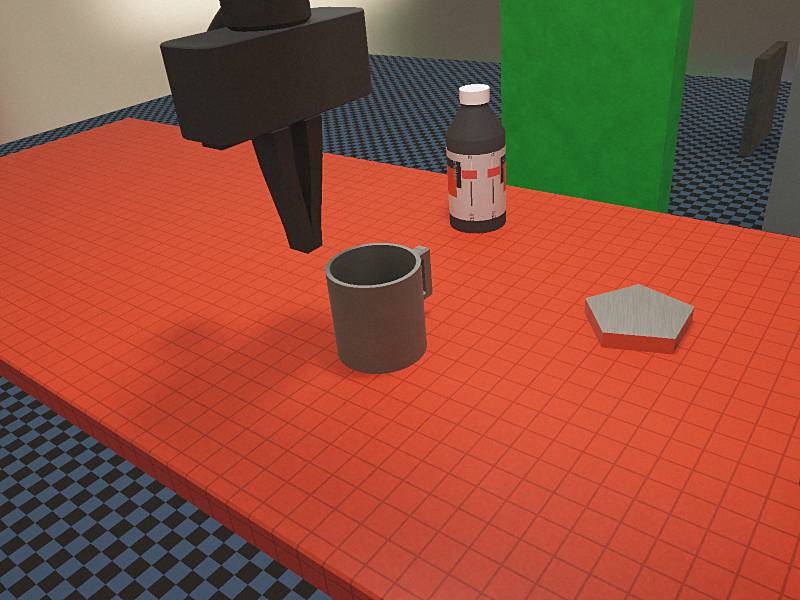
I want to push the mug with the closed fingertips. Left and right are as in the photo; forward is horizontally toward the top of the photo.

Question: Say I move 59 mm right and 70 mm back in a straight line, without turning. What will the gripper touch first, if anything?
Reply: Nothing
